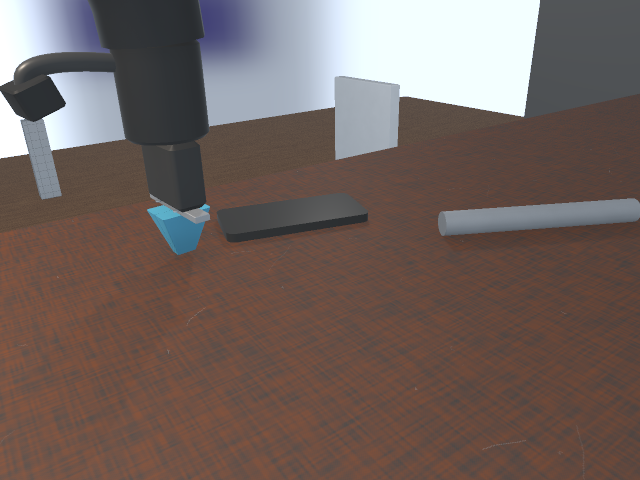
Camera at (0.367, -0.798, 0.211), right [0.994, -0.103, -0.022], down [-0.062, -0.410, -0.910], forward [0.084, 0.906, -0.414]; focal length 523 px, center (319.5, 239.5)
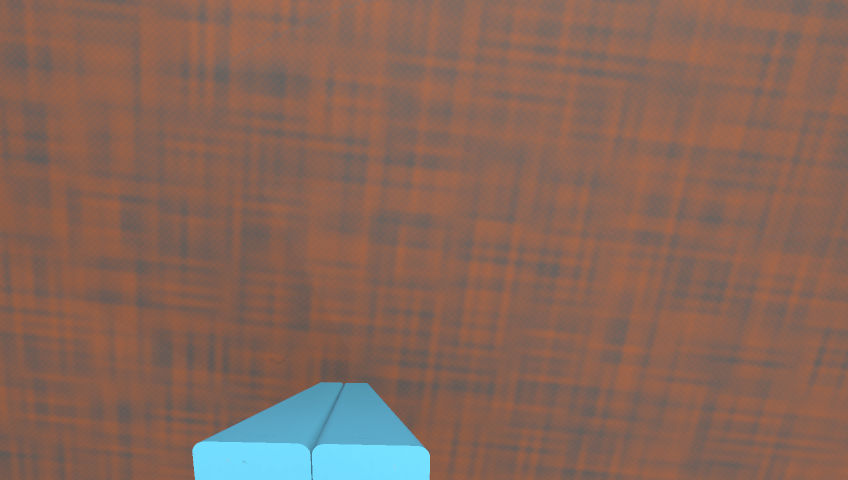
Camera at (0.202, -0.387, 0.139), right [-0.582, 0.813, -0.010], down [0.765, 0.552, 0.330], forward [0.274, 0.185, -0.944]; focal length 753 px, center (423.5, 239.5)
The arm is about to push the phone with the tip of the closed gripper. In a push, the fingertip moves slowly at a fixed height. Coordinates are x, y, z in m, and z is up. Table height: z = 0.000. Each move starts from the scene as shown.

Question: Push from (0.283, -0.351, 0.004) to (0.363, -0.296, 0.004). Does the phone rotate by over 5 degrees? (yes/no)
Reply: no

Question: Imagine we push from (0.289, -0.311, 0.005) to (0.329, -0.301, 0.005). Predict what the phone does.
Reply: It slides along with almost no turn.

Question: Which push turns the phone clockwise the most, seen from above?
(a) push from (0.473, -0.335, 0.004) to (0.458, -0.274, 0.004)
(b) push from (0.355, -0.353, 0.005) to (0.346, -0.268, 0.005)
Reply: (b)
